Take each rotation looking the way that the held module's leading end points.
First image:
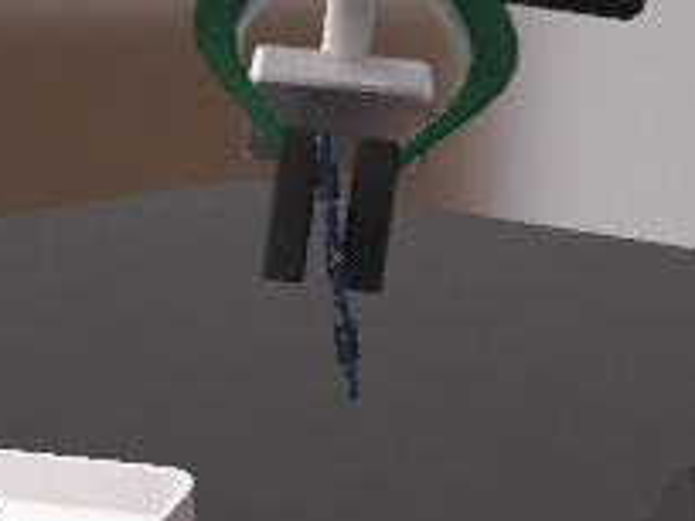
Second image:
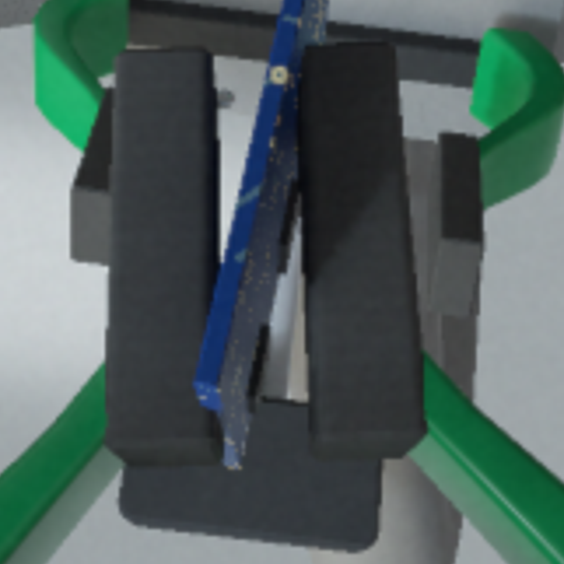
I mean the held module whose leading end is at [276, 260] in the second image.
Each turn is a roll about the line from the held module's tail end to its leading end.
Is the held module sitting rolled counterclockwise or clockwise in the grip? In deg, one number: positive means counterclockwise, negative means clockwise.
-15
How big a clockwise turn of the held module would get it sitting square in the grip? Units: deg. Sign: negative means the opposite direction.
-15
